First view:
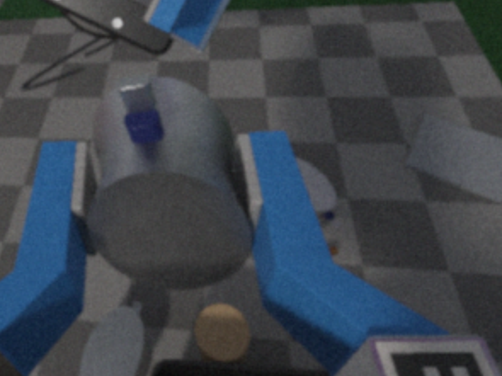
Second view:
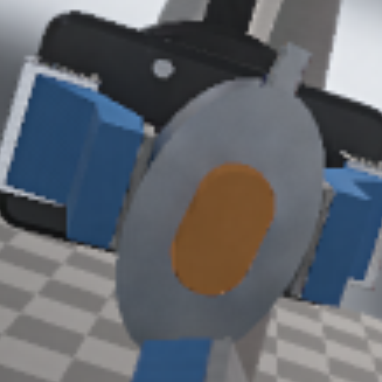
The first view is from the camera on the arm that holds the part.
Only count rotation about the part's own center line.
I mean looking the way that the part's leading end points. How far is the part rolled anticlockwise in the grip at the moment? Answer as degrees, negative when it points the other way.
+8.3

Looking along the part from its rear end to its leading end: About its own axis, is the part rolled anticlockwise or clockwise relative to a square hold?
Anticlockwise
